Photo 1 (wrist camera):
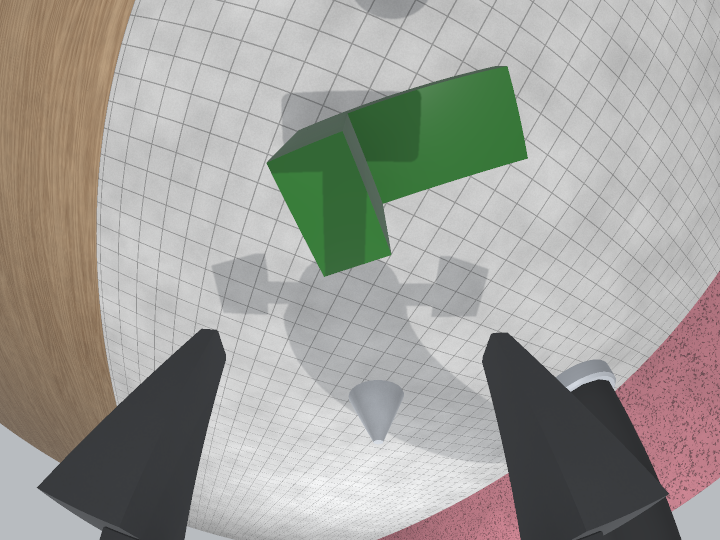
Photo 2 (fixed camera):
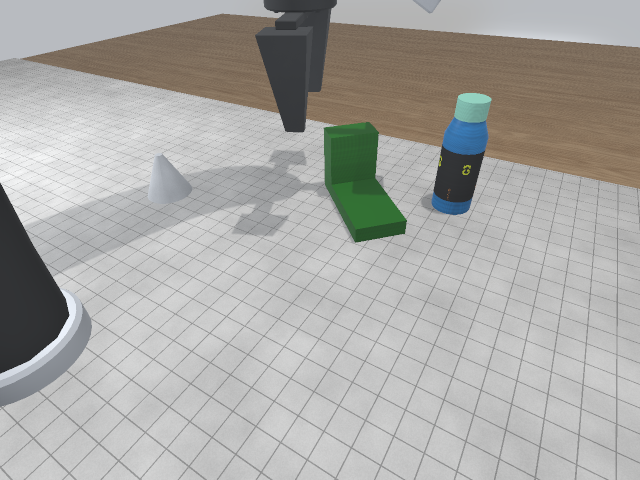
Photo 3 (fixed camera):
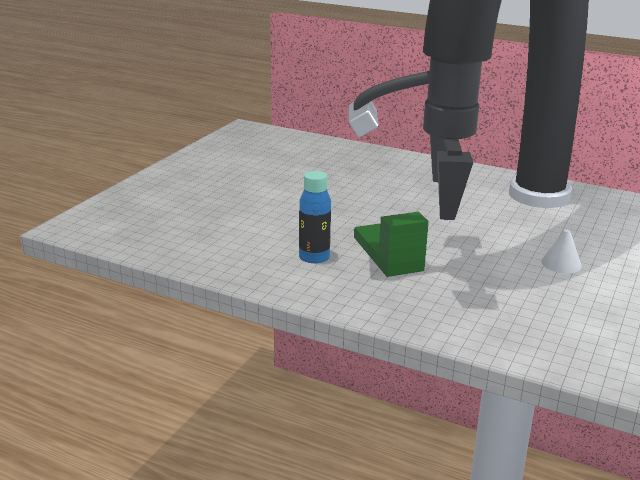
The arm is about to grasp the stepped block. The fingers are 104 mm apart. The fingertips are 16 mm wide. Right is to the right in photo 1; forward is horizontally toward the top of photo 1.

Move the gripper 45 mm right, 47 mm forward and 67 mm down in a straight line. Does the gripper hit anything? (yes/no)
yes
